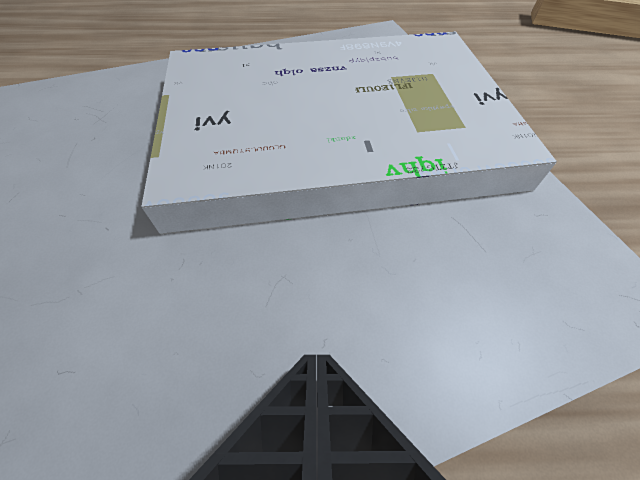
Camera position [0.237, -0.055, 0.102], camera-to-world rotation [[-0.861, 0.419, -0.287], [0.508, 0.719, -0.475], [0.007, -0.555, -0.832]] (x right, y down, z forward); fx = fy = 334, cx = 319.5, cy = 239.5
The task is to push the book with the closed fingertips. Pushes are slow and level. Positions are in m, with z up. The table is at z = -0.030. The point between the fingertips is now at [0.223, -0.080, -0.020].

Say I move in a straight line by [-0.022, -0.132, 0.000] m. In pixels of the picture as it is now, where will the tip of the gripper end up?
[231, 130]

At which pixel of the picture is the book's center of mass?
[334, 114]

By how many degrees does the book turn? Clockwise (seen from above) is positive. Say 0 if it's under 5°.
26
